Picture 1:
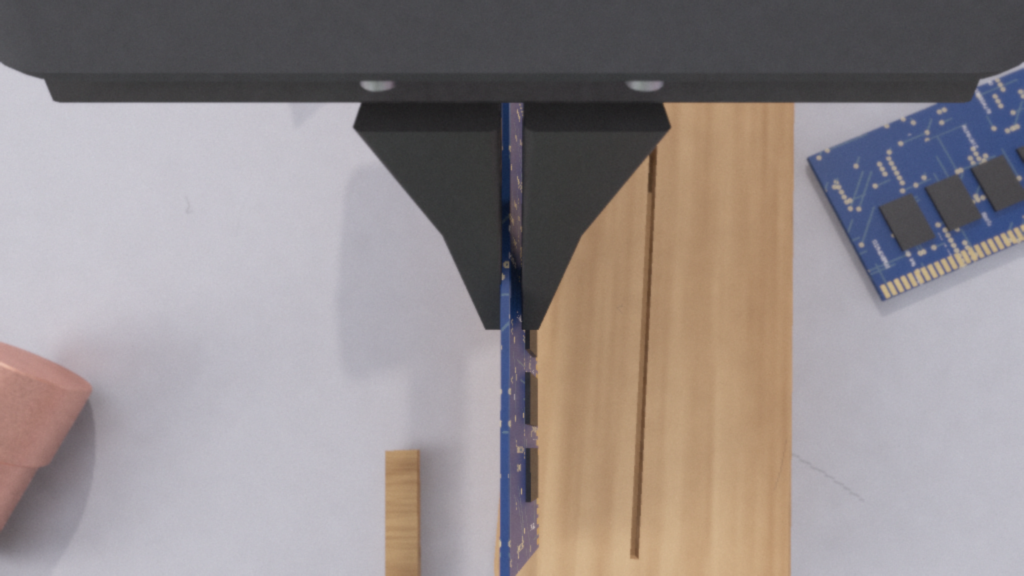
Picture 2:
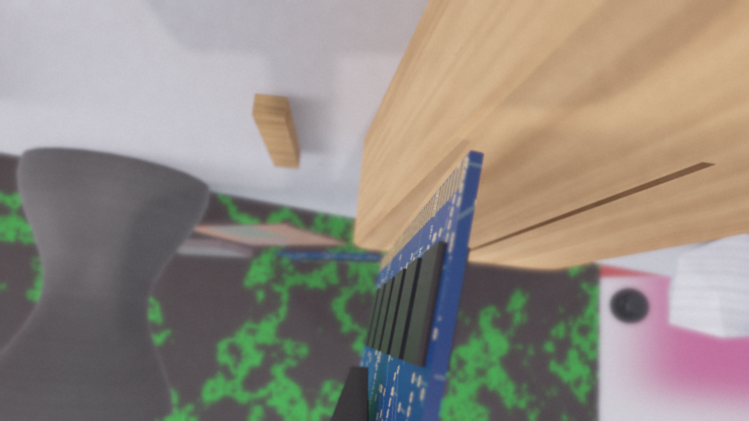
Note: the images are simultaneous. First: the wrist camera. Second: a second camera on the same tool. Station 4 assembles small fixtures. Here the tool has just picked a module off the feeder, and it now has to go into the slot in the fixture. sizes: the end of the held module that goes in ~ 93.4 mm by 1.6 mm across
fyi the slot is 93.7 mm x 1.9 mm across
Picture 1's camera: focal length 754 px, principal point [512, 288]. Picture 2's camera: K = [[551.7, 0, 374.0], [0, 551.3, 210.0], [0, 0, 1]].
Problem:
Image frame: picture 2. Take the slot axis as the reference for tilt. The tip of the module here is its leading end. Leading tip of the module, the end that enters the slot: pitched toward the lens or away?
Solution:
Away
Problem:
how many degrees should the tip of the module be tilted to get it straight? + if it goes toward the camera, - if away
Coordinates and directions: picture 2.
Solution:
+2°
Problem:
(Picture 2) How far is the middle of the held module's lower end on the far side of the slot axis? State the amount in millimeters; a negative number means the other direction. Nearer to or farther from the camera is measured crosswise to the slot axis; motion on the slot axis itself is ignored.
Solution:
-9
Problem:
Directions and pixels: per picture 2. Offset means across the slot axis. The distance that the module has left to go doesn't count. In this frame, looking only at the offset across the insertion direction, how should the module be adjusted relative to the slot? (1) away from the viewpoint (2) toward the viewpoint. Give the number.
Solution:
1
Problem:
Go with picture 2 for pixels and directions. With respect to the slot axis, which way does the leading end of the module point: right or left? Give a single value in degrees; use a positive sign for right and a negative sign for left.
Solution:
6
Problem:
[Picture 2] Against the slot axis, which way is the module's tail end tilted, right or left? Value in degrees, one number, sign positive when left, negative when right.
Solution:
6
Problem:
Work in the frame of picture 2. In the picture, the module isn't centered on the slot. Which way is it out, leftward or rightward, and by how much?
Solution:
Leftward, 23 mm
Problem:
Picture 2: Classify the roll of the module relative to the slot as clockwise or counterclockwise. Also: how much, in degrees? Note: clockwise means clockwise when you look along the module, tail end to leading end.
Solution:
Counterclockwise, 5°
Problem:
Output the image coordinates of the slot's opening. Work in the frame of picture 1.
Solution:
[644, 341]
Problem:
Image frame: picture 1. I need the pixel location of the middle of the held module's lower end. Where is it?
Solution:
[534, 326]
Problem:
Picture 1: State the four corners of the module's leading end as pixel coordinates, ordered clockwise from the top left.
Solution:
[529, 140], [536, 139], [538, 535], [531, 535]
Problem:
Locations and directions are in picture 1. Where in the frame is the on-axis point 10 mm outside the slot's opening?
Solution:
[651, 335]
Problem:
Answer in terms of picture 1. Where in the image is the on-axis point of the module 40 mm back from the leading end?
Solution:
[508, 289]
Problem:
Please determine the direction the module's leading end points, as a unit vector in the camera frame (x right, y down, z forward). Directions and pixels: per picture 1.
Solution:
[0.14, 0.21, 0.97]
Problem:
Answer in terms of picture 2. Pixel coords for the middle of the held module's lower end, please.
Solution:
[411, 228]
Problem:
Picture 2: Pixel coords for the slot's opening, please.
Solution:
[533, 227]
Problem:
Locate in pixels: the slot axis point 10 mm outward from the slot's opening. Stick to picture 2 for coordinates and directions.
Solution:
[531, 277]
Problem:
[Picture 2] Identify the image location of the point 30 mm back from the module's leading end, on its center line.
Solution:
[379, 389]
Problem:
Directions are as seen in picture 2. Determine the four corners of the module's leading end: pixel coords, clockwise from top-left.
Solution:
[464, 155], [478, 158], [388, 258], [383, 257]
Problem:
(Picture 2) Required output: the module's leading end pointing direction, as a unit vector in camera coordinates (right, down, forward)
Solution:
[0.20, -0.95, 0.22]
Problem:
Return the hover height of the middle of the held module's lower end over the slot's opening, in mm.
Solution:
3 mm
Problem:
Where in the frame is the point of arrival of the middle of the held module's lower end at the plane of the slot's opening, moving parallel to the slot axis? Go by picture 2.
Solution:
[412, 211]
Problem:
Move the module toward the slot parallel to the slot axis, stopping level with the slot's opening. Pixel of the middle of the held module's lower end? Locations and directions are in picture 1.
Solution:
[533, 328]
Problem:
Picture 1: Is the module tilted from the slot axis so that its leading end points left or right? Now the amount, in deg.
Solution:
Right, 6°
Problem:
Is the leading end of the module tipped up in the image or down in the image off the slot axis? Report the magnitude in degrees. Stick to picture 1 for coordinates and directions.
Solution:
Down, 1°
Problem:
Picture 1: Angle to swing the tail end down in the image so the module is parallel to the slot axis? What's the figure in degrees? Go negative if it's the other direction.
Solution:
1
